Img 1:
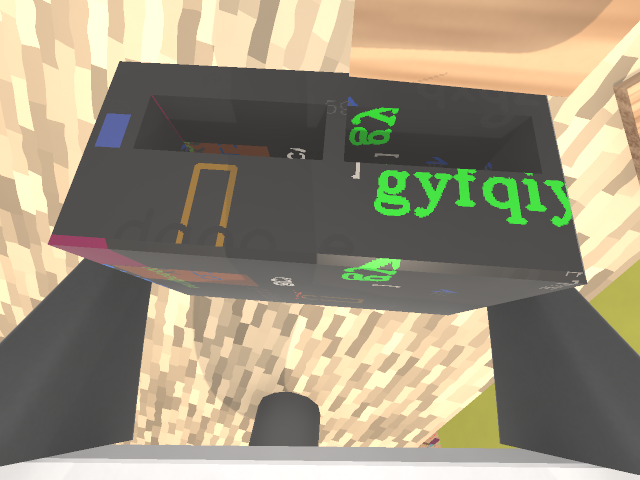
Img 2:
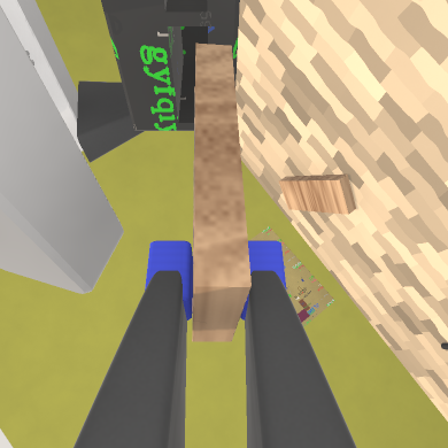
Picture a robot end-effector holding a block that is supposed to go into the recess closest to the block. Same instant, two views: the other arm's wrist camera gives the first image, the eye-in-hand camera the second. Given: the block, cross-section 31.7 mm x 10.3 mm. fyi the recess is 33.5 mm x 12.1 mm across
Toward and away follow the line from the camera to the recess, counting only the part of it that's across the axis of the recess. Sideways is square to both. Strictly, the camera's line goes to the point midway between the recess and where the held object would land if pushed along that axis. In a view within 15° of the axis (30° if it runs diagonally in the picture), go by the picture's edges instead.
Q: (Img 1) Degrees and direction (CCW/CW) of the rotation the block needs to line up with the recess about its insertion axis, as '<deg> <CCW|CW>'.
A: 4 CCW
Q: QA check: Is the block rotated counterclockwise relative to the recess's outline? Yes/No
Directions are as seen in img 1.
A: No
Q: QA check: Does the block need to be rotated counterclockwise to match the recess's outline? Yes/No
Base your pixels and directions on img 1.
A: Yes
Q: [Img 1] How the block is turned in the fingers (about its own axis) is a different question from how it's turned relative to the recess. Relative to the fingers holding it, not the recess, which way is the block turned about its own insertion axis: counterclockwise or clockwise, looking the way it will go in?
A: Clockwise
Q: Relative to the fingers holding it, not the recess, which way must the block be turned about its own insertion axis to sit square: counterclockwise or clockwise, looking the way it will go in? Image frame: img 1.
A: Counterclockwise
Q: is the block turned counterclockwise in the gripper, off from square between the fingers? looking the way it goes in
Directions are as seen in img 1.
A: no
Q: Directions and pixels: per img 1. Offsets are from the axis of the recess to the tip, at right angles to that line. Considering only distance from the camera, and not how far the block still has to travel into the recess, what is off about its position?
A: It is too far from the camera
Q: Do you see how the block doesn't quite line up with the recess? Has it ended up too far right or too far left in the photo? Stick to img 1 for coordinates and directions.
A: It's ended up too far left.
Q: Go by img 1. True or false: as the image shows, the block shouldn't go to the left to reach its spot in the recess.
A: True
